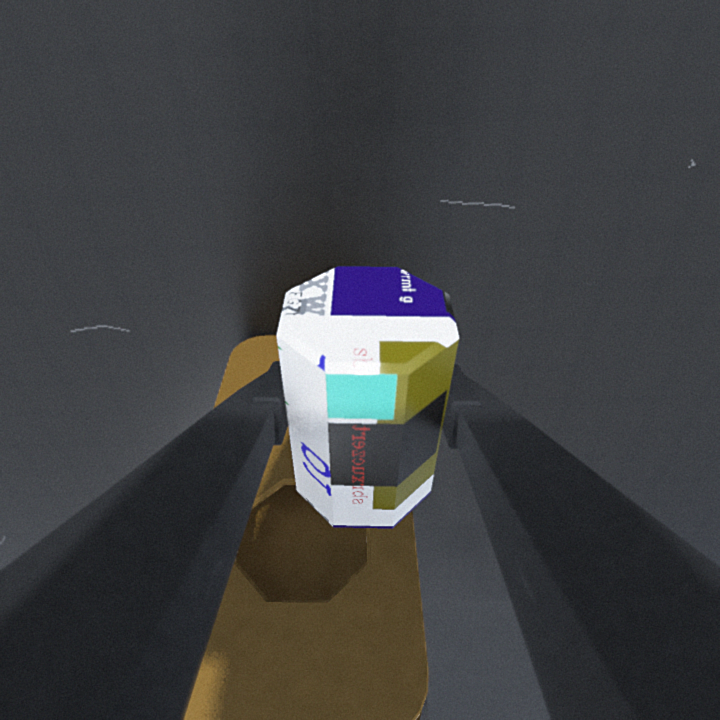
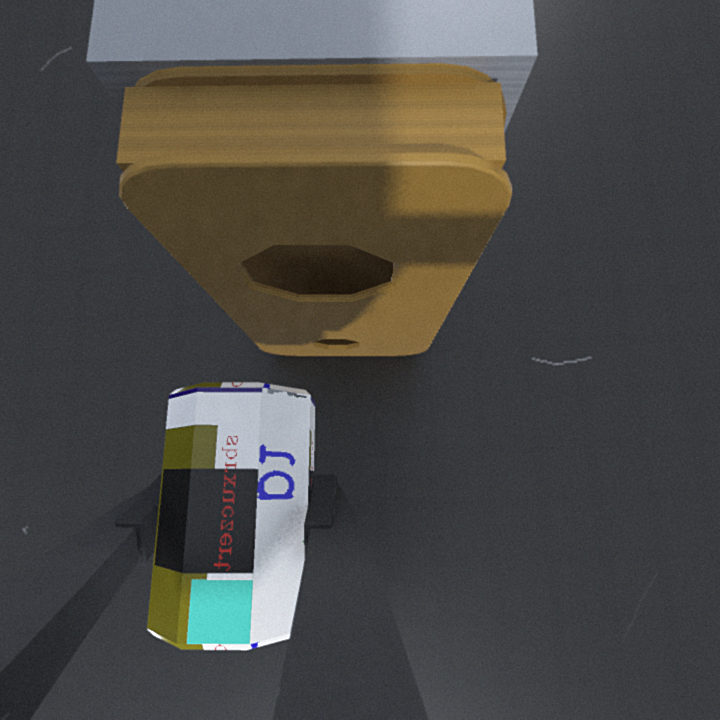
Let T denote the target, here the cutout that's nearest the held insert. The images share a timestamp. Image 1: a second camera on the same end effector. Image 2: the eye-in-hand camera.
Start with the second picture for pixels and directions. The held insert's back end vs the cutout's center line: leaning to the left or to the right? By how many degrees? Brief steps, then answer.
Tip at (246, 394)
30 mm back along its center line: (238, 533)
If it were straight, that would be at (239, 533)
The difference has a component of 0.5 px to the left
At about 4.78 px/mm, that's 0.5 / 4.78 = 0.1 mm
Its back end leans asin(0.1 / 30) = 0° that way
Answer: 0 degrees

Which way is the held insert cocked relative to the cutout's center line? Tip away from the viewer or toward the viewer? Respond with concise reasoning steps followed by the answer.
Tip at (246, 394)
30 mm back along its center line: (238, 533)
If it were straight, that would be at (239, 533)
The difference has a component of 0.9 px toward the viewer
At about 0.77 px/mm, that's 0.9 / 0.77 = 1.2 mm
Its back end leans asin(1.2 / 30) = 2° that way, so its tip points away from the viewer
Answer: Away
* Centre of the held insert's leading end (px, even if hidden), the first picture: (363, 471)
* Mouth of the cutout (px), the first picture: (303, 534)
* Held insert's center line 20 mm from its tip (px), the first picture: (364, 415)
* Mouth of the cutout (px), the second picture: (319, 277)
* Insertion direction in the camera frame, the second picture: [0.01, -0.98, 0.21]
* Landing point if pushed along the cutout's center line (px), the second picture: (252, 277)
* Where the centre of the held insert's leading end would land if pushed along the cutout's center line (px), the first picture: (361, 535)
